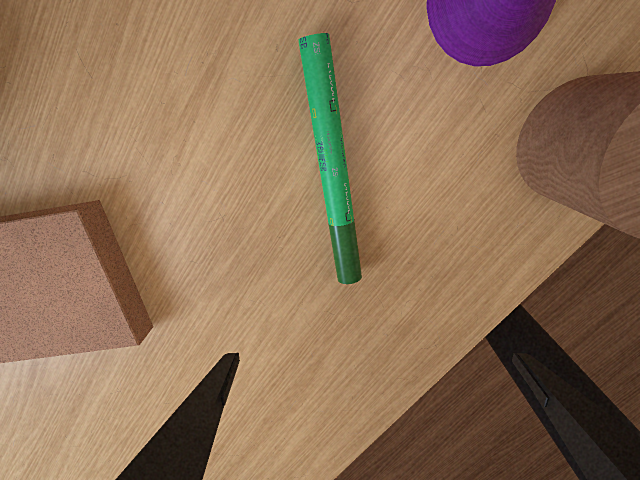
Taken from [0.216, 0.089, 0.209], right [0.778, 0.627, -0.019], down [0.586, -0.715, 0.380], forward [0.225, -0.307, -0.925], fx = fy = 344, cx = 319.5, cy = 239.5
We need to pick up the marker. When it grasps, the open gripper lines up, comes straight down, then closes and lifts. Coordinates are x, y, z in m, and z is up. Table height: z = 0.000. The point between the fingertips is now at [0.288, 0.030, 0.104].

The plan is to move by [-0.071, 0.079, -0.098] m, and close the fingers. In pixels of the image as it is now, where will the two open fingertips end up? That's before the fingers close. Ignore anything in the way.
[254, 71] and [451, 67]

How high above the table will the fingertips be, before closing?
0.005 m

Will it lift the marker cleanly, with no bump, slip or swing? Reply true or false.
true

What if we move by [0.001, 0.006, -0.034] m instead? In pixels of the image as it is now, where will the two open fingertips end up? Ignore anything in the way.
[265, 300] and [487, 299]

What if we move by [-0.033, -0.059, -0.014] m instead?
[114, 376] and [343, 377]

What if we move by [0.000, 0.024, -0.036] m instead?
[286, 271] and [515, 269]

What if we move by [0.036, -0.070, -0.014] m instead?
[228, 457] and [434, 459]

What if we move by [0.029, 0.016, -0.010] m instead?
[323, 350] and [577, 350]

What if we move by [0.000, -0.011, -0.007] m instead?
[228, 360] and [482, 360]

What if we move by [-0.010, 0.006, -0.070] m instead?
[260, 253] and [447, 252]
